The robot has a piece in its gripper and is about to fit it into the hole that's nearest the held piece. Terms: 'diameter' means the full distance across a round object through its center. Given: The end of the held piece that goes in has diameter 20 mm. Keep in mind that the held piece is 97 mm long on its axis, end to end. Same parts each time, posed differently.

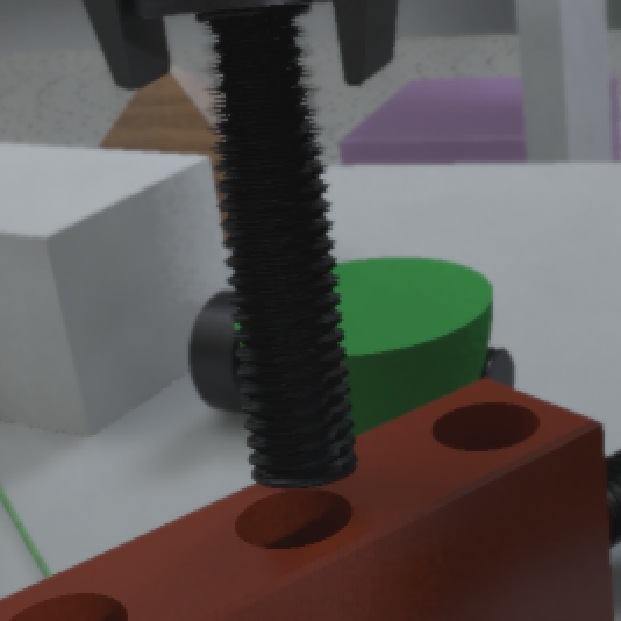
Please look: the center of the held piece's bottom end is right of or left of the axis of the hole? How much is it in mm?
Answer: Right, 3.2 mm
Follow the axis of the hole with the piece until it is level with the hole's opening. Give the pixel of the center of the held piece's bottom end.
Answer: (309, 500)
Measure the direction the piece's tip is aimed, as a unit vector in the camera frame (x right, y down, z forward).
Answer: [0.08, 0.95, 0.29]

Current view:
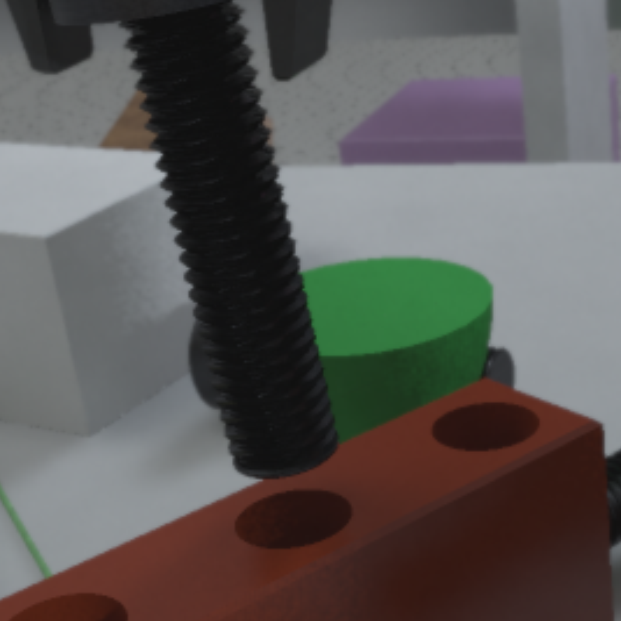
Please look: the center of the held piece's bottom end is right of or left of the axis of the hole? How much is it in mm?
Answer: Right, 0.6 mm
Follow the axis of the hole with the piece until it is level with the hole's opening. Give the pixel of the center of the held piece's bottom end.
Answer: (294, 504)
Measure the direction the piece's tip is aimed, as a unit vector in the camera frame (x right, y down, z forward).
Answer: [0.17, 0.88, 0.44]

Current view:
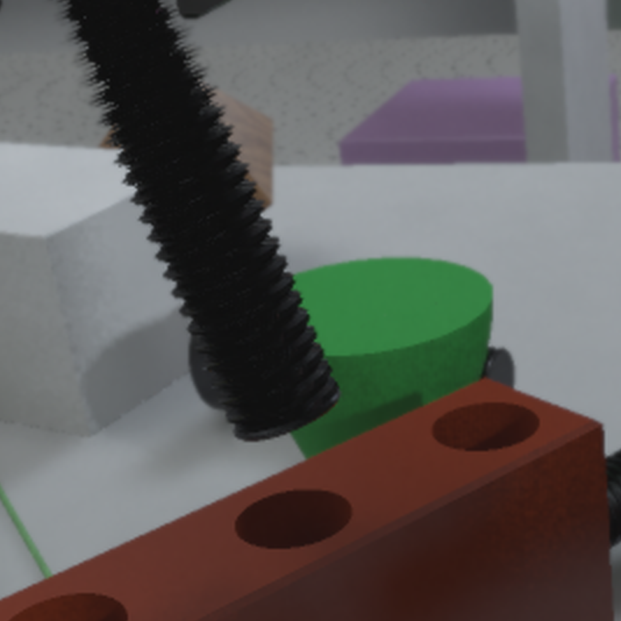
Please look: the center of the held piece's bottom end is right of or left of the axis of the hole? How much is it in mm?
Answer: Right, 2.0 mm
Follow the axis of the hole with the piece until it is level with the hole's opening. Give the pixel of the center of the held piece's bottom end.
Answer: (307, 532)
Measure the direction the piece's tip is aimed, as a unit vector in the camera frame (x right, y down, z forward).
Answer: [0.34, 0.87, 0.35]
